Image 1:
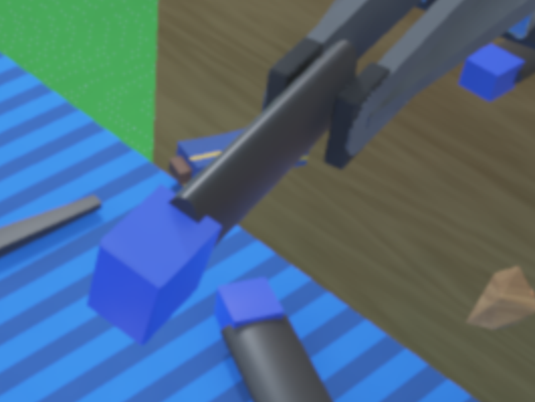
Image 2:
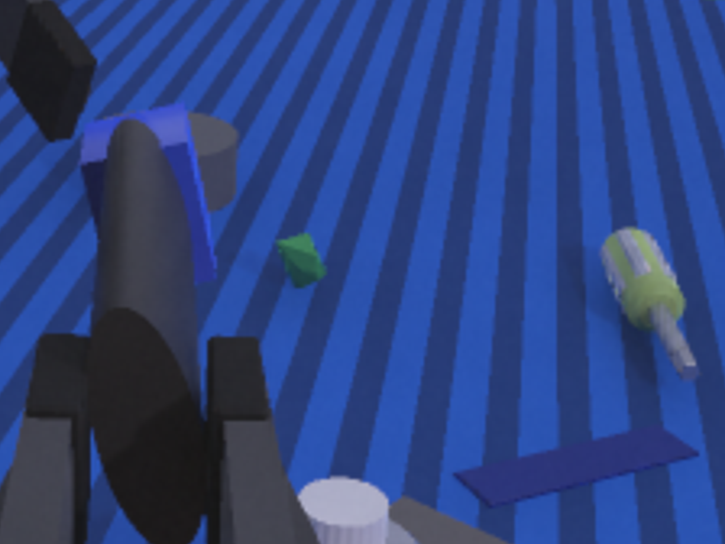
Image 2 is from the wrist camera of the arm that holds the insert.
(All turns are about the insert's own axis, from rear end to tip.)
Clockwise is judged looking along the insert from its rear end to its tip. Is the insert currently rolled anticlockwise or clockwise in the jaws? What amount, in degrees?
anticlockwise, 13°

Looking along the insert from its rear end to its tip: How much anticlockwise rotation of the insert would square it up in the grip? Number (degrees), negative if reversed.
-13

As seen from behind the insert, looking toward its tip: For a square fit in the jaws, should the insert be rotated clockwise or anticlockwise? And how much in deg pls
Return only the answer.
clockwise, 13°

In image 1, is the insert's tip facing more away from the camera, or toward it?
toward
